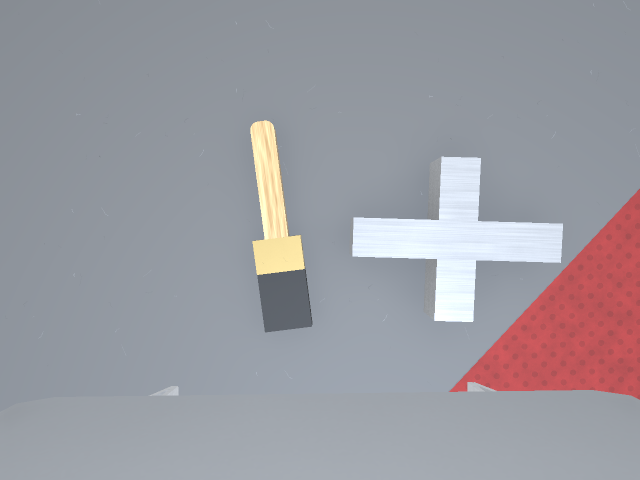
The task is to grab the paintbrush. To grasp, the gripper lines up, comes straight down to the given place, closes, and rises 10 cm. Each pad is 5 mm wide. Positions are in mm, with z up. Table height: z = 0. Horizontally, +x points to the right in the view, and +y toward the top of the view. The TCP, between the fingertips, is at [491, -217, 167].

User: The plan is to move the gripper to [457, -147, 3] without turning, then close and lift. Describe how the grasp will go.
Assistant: It's held firmly, and lifts cleanly.

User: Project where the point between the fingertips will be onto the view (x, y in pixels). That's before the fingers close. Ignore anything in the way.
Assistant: [278, 205]

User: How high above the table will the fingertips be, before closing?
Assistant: 3 mm

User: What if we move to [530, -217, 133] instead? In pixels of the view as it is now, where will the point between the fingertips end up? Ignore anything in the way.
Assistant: [412, 354]

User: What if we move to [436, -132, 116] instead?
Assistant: [205, 161]

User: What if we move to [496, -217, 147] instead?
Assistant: [336, 367]

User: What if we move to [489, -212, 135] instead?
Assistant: [316, 343]
